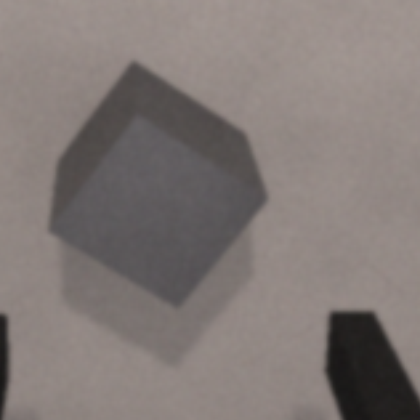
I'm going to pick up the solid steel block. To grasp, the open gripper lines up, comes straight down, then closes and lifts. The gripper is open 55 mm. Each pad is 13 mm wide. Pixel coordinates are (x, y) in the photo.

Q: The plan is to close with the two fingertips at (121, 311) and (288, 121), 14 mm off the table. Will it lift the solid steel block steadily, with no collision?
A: Yes.
